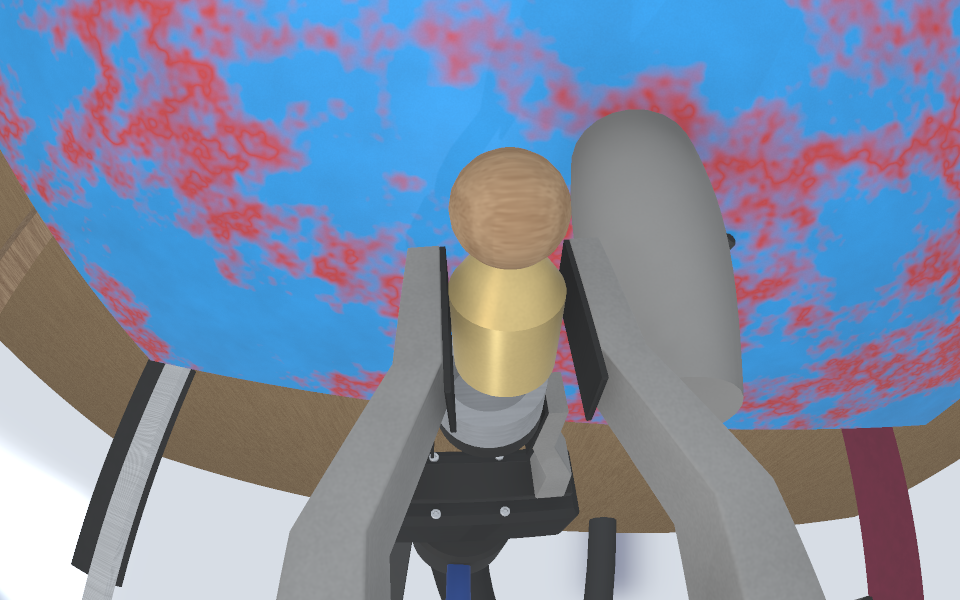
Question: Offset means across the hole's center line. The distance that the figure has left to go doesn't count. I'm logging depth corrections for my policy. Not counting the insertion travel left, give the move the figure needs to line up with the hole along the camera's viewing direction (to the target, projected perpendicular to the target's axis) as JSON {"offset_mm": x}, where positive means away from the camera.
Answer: {"offset_mm": 8.7}
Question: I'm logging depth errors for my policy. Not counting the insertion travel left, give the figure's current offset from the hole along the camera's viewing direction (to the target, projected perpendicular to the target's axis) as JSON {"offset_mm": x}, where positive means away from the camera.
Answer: {"offset_mm": -8.7}
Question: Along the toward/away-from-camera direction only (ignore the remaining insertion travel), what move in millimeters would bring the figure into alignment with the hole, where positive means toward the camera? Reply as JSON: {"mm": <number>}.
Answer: {"mm": -8.7}
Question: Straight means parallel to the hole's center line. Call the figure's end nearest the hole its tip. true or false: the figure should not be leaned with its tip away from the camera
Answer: false
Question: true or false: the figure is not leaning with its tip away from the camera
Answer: true
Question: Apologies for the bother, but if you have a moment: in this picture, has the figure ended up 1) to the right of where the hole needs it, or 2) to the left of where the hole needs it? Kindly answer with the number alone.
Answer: 1
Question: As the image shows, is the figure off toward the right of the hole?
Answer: Yes
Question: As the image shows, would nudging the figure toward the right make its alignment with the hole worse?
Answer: Yes
